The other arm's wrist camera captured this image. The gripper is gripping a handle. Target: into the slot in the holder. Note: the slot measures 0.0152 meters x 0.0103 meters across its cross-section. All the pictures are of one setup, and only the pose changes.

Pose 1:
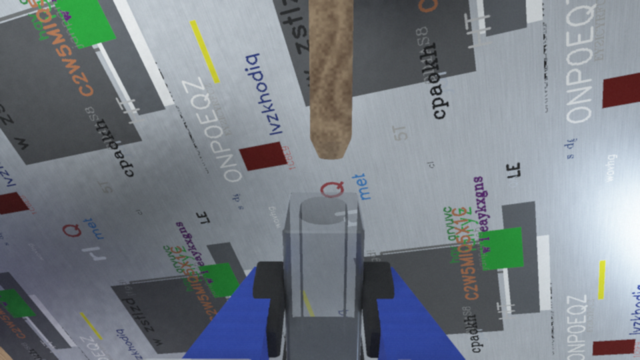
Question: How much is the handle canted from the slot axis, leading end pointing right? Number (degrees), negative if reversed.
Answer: 0
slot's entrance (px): (323, 209)
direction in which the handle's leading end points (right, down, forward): [0.00, 0.97, 0.25]

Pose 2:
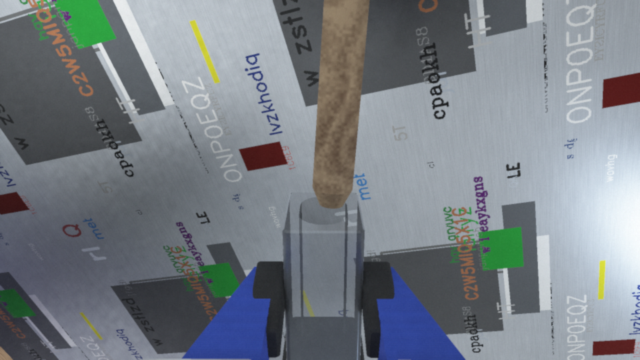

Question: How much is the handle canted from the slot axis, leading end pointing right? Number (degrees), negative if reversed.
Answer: -4

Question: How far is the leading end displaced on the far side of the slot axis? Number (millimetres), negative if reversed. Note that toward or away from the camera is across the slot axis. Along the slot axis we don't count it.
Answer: -1
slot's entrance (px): (323, 209)
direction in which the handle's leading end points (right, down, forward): [-0.06, 0.95, 0.30]

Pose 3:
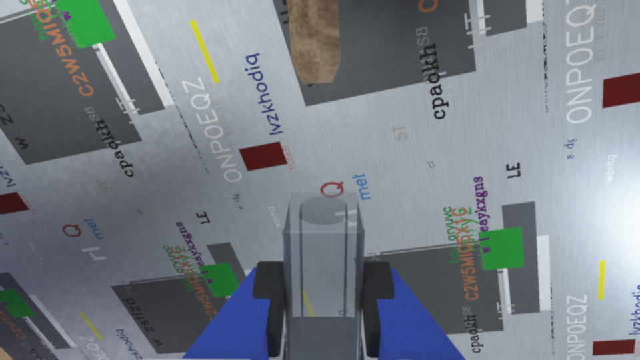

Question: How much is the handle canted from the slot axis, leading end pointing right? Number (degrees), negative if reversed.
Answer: +3

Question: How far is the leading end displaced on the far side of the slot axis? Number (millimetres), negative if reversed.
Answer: +2
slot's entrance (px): (323, 209)
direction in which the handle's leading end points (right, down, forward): [0.06, 0.97, 0.22]

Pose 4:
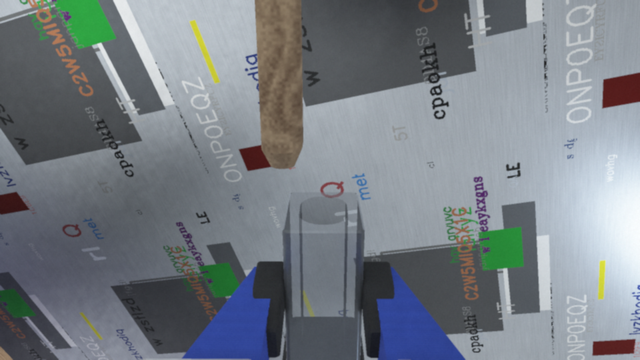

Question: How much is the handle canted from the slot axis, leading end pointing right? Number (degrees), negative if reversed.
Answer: 0

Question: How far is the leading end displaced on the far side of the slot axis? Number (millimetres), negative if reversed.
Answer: +1
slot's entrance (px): (323, 209)
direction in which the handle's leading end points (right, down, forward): [0.00, 0.94, 0.34]

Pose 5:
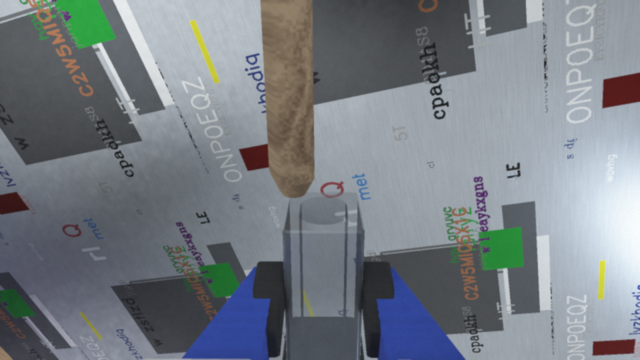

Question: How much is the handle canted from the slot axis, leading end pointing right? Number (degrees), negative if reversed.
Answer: 0

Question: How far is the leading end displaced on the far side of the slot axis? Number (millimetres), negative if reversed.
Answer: +3
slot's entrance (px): (323, 209)
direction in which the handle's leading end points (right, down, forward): [0.01, 0.93, 0.37]

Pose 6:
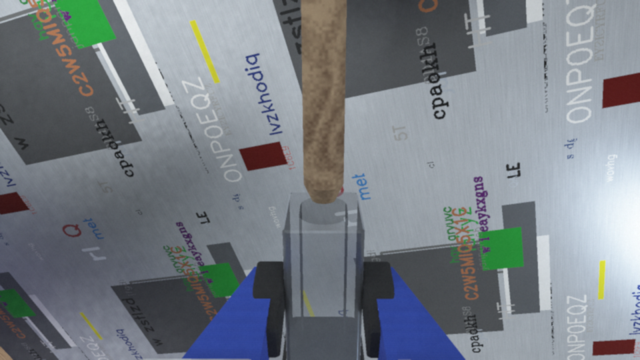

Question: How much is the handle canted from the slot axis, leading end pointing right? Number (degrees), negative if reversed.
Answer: 0

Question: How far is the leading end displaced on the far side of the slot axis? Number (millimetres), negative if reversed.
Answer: 0
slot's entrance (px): (323, 209)
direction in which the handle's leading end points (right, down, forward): [0.00, 0.94, 0.34]

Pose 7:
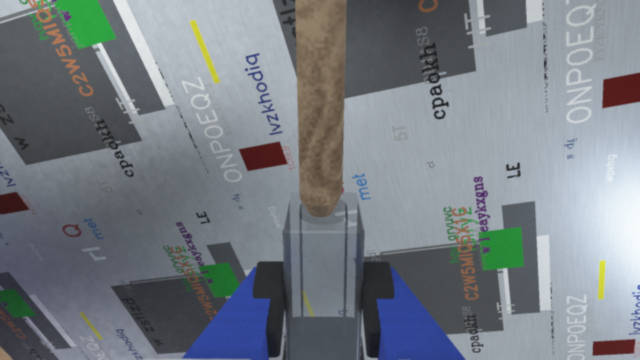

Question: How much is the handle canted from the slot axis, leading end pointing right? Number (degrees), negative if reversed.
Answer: 0

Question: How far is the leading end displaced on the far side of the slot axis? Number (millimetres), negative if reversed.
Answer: -2
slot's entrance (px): (323, 209)
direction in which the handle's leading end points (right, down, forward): [0.00, 0.90, 0.43]

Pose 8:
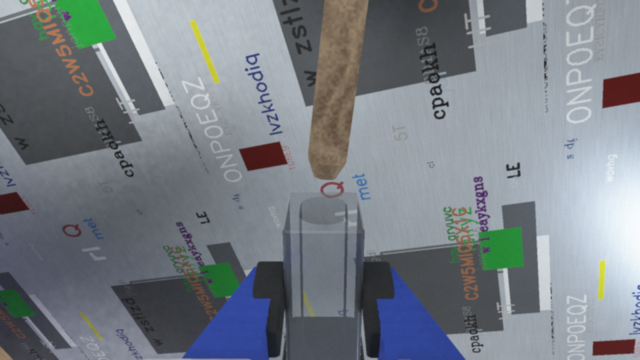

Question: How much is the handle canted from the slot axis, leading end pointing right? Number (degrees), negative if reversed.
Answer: -7

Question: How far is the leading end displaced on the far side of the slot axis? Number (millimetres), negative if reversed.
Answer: +4
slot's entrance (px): (323, 209)
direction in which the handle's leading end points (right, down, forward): [-0.11, 0.95, 0.31]
